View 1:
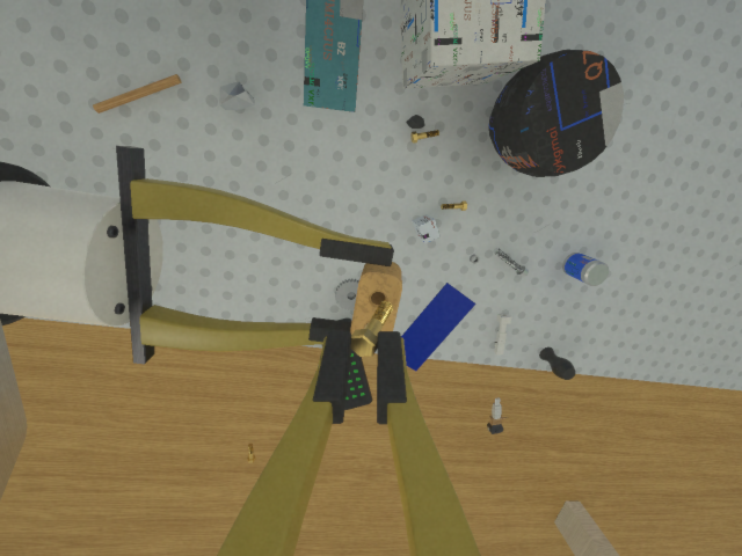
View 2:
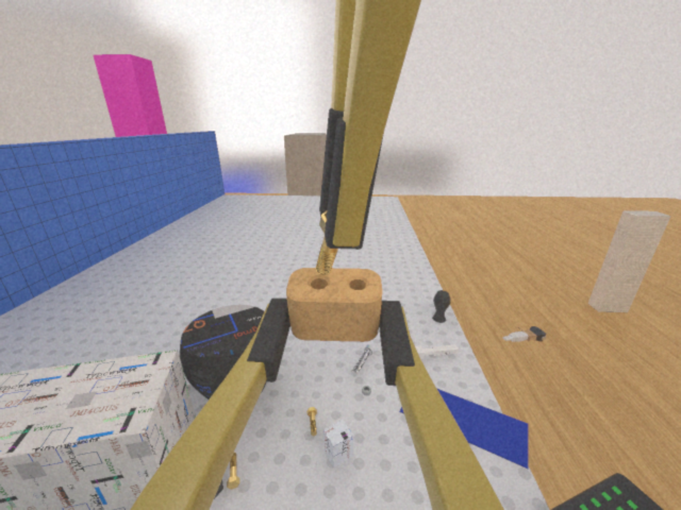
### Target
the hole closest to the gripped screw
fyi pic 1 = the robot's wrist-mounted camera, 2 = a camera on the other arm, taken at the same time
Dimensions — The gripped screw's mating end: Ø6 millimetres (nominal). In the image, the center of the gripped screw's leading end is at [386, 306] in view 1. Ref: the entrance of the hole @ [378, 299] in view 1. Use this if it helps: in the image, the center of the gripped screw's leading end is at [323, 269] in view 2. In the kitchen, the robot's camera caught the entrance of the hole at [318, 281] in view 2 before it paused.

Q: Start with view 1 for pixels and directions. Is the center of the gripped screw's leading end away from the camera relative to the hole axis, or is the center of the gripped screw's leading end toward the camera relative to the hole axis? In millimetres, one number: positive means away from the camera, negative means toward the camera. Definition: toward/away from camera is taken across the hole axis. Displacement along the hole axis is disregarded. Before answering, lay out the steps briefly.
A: View 1: leading end at [386, 306], hole at [378, 299]
View 2: leading end at [323, 269], hole at [318, 281]
Let g be the gap along the axis, d the offset away from view 1's camera, and s the offset to the right in view 1
s ≈ 4.0 mm
In view 1 it looks 2.5 mm out along the axis: 0.39 g + 0.92 d - 0.03 s = 2.5
In view 2 it looks 4.6 mm out along the axis: 0.76 g - 0.02 d + 0.65 s = 4.6
Solving: g = 2.7 mm, d = 1.7 mm
=> 1.7

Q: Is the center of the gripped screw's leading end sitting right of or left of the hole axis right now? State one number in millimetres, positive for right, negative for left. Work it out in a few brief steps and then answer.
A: Leading end at [386, 306], hole at [378, 299]
Gap along the axis ≈ 2.7 mm
Pushed straight in, it lands at [386, 303]
Its miss has a component of 9.2 px right
Scale that way ≈ 2.32 px/mm
Offset = 9.2 / 2.32 = 4.0 mm
=> 4.0

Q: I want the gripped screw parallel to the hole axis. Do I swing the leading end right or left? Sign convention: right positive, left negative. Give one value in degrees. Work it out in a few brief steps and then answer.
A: Leading end at [386, 306]
20 mm back along its center line: [369, 334]
If it were straight, that would be at [385, 328]
The difference has a component of 15.4 px left
At about 2.69 px/mm, that's 15.4 / 2.69 = 5.7 mm
Its rear end leans asin(5.7 / 20) = 17° that way, so its leading end points right
=> -17

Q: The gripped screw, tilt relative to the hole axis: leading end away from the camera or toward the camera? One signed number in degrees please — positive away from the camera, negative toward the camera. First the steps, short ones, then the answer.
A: Leading end at [386, 306]
20 mm back along its center line: [369, 334]
If it were straight, that would be at [385, 328]
The difference has a component of 9.6 px away from the camera
At about 2.39 px/mm, that's 9.6 / 2.39 = 4.0 mm
Its rear end leans asin(4.0 / 20) = 12° that way, so its leading end points toward the camera
=> -12
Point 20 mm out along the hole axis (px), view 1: [375, 319]
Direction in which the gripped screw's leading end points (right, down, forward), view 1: [0.37, -0.47, 0.80]
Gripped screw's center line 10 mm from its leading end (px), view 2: [328, 252]
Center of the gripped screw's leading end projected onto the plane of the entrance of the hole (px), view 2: [323, 274]

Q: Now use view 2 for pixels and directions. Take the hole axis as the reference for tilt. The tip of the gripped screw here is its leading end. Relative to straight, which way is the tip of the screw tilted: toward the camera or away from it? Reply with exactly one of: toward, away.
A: away

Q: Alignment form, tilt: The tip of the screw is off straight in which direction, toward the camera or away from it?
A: The tip is off straight by 17° away from the camera.
